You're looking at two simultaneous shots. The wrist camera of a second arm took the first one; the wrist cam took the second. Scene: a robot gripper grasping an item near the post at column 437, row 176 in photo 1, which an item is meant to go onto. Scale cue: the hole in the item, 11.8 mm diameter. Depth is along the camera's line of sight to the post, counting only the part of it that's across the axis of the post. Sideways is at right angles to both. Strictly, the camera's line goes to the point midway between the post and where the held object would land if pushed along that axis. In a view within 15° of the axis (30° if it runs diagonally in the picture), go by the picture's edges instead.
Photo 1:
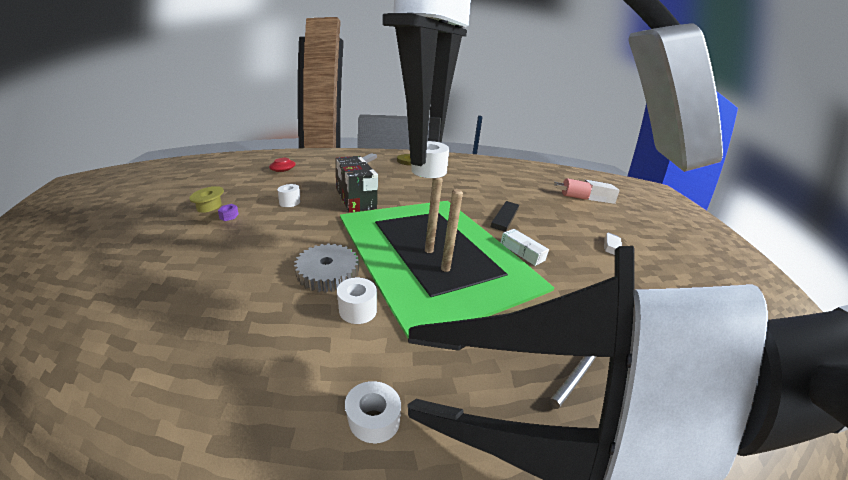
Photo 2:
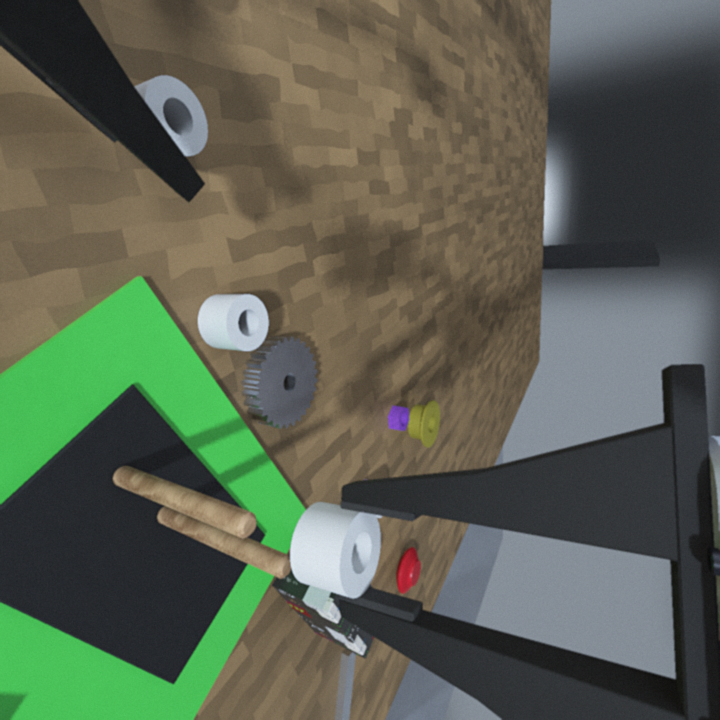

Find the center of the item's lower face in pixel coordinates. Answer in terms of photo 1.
[428, 170]
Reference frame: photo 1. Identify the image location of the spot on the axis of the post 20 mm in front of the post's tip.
[440, 150]
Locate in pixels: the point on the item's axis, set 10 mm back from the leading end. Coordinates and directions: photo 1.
[429, 157]
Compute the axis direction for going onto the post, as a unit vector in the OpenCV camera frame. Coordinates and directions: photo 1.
[-0.09, 0.85, 0.52]
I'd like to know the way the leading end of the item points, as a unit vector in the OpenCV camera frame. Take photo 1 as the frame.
[-0.05, 0.79, 0.61]
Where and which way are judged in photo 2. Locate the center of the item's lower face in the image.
[314, 541]
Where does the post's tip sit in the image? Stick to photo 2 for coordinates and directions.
[287, 567]
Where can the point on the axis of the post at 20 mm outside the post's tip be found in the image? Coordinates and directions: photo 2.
[339, 590]
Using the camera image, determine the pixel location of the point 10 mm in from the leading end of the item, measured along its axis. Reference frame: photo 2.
[340, 547]
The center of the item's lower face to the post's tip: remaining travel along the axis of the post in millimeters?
6.2 mm
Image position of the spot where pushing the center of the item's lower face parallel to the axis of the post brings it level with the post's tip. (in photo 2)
[299, 535]
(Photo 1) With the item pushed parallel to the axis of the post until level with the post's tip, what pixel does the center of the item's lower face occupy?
[428, 179]
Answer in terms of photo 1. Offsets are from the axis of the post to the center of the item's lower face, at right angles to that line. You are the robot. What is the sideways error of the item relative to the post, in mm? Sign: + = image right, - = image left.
-6.7 mm
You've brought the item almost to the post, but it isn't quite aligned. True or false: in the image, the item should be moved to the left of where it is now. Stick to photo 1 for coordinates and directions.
False
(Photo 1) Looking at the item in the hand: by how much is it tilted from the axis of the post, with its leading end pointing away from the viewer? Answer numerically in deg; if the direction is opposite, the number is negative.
6
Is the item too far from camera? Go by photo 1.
No
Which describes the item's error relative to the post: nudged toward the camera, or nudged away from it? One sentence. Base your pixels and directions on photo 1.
It's nudged toward the camera.
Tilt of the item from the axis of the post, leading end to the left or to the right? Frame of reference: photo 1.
right
